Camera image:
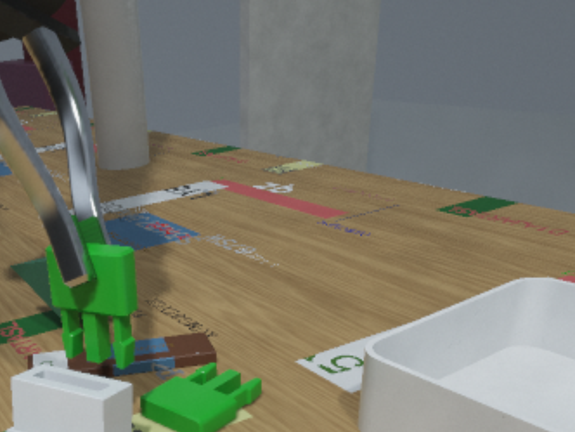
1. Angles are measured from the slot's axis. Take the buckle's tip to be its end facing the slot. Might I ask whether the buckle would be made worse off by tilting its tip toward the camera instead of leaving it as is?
No
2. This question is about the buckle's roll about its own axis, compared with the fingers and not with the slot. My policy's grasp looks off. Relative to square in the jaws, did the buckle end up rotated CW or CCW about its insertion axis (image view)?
CW
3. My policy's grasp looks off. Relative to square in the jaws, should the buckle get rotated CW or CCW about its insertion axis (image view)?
CCW
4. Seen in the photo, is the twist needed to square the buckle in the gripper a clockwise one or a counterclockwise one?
It's a counterclockwise twist.
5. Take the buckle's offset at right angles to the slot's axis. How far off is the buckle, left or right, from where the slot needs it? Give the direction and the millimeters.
10.7 mm right
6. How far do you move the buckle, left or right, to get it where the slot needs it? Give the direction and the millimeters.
10.7 mm left
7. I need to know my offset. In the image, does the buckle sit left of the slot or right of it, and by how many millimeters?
Right of it, 10.7 mm
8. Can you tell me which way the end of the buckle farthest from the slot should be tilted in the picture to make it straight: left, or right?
Right
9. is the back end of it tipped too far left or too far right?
left
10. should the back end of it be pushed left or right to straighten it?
right
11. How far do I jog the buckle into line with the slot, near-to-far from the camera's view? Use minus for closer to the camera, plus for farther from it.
-11.6 mm
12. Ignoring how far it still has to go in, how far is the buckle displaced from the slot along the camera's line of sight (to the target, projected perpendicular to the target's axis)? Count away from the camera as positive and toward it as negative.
+11.6 mm
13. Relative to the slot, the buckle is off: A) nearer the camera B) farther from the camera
B
